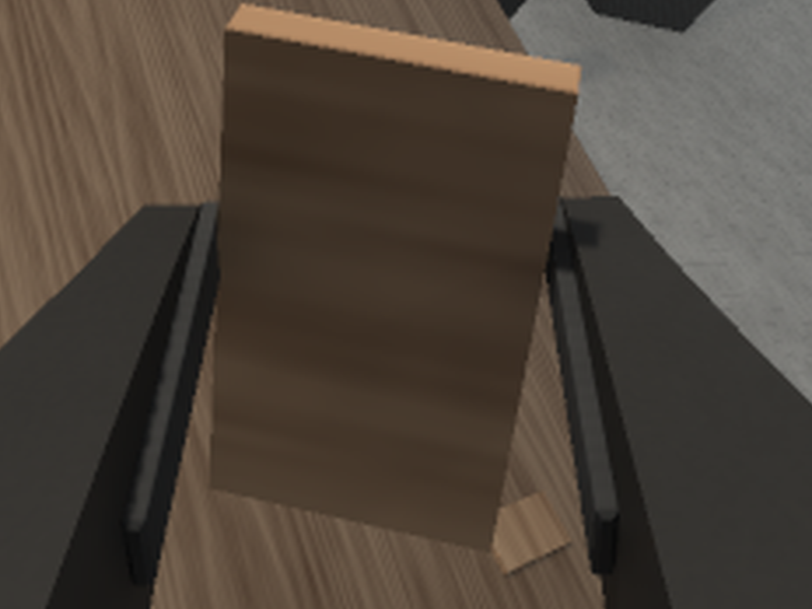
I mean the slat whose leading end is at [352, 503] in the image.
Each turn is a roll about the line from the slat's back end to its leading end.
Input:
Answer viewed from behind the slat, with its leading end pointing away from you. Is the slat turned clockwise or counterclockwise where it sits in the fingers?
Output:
clockwise
